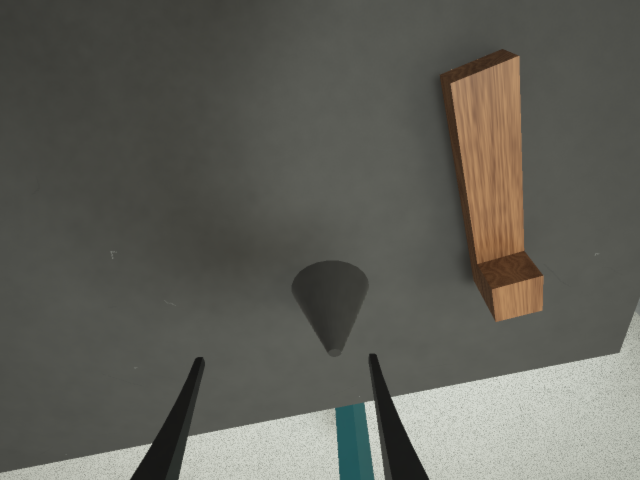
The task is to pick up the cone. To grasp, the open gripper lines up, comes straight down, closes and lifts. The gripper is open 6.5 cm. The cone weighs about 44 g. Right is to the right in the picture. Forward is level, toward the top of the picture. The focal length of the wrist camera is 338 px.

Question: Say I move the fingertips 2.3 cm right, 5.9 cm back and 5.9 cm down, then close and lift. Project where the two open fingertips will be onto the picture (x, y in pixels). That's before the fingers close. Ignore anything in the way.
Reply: [282, 326] and [383, 325]

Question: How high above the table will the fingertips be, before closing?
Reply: 3.2 cm

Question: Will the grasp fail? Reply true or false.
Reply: false

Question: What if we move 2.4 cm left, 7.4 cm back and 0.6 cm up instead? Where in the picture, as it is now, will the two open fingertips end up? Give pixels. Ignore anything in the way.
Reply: [185, 452] and [311, 448]

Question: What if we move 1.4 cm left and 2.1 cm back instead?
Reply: [181, 387] and [332, 383]

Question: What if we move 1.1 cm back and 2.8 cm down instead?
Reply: [223, 320] and [358, 318]

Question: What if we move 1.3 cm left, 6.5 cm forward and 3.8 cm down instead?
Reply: [154, 165] and [334, 164]

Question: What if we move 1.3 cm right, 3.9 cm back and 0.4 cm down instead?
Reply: [252, 397] and [388, 394]

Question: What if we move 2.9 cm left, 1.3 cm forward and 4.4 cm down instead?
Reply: [157, 262] and [296, 260]

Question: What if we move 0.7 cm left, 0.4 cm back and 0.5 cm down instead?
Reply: [192, 355] and [349, 351]
